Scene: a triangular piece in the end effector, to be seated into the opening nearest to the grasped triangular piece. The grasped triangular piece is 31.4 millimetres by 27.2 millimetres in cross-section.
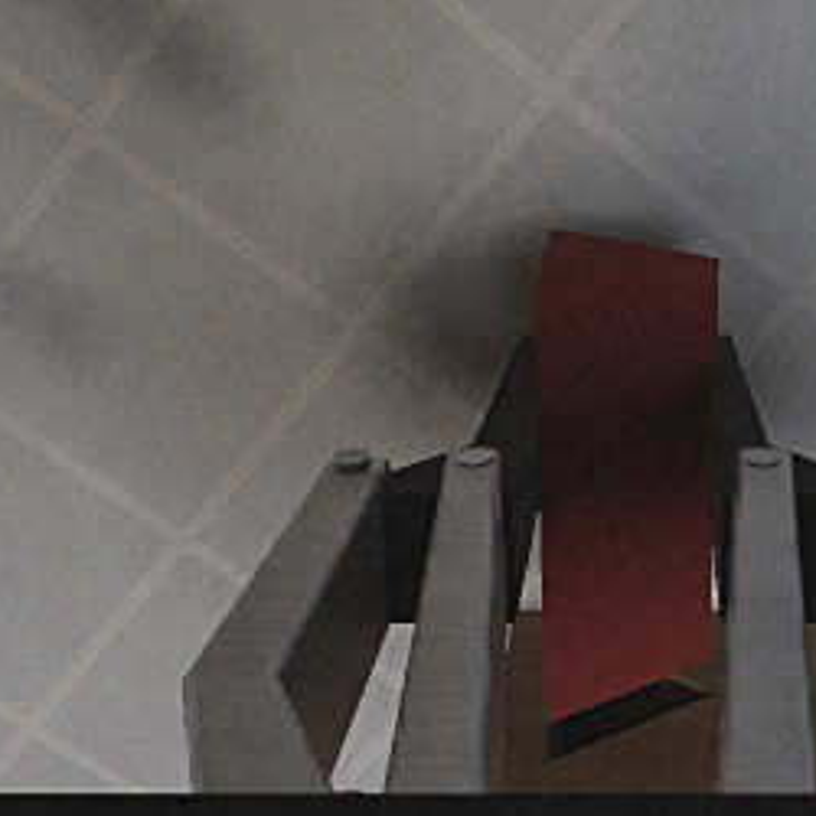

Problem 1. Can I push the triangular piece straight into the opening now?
Yes. It's lined up and straight, so guide it straight in.

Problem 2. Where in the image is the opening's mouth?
(606,691)

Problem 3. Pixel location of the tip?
(605,660)

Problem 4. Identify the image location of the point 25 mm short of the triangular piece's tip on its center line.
(604,533)

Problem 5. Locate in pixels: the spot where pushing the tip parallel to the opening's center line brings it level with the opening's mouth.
(605,691)
